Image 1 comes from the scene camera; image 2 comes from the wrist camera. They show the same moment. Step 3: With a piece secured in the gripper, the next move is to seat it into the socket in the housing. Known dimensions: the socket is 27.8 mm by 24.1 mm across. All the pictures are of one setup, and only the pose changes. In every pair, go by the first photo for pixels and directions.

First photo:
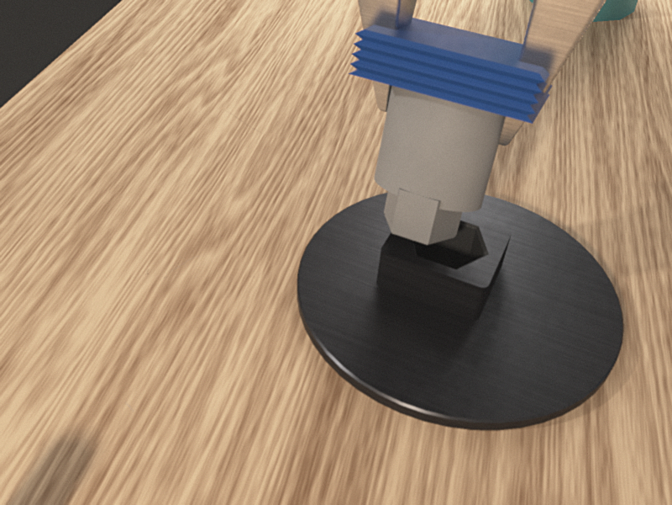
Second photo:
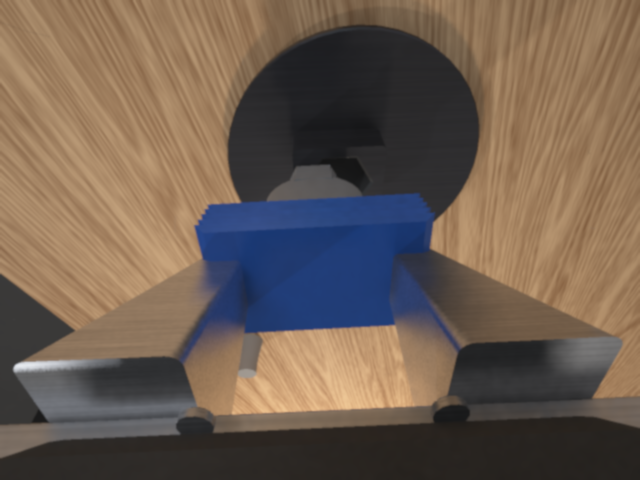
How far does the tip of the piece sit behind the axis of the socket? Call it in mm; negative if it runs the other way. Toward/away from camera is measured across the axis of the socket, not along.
1

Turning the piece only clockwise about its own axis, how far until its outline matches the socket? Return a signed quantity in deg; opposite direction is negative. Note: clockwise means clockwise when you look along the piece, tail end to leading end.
1

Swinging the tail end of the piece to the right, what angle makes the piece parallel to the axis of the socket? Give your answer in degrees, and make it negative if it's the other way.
-2

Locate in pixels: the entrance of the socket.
(447, 240)

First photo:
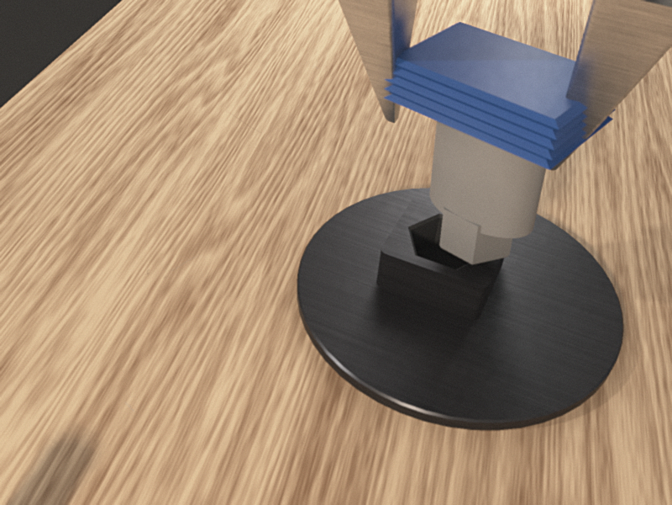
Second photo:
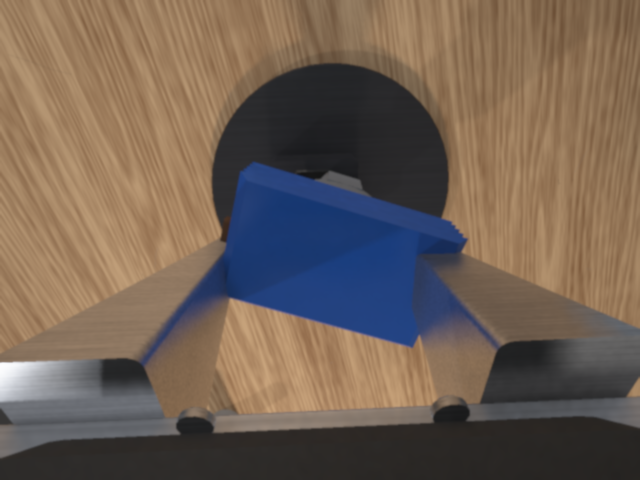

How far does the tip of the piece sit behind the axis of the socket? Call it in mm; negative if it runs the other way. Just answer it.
-1

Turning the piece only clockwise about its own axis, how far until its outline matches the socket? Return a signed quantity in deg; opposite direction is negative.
-18

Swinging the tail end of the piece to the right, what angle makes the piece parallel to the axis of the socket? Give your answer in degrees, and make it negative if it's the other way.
4

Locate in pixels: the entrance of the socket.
(447, 240)
